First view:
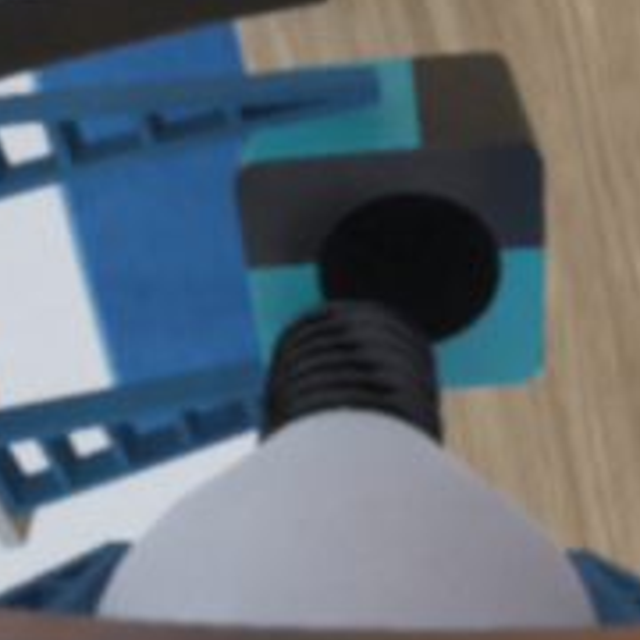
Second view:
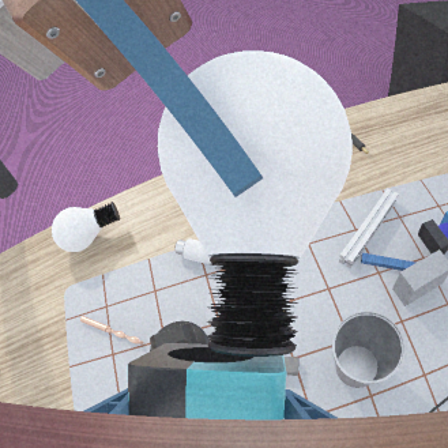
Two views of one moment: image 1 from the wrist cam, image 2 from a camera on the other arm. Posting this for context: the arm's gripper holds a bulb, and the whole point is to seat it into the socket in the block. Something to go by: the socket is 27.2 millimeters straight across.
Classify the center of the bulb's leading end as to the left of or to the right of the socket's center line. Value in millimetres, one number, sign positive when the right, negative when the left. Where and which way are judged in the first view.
-8.7
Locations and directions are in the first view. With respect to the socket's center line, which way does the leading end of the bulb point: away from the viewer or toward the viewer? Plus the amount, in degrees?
0°
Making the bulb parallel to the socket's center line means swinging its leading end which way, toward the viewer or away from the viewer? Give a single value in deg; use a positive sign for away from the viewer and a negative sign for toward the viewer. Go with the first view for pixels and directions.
0
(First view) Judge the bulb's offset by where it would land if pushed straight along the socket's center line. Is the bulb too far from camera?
Yes
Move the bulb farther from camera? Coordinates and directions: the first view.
No
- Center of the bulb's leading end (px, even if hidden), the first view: (352, 364)
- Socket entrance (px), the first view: (409, 273)
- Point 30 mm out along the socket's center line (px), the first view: (417, 407)
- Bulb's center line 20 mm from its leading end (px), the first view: (350, 455)
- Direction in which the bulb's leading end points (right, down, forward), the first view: [0.02, -0.56, 0.83]
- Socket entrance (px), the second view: (211, 354)
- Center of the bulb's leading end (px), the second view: (251, 349)
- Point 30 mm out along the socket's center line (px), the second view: (213, 257)
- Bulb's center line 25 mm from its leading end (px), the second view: (254, 260)
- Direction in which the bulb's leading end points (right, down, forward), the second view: [-0.02, 1.00, 0.04]
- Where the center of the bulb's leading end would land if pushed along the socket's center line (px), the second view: (251, 361)
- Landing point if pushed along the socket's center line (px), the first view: (352, 349)
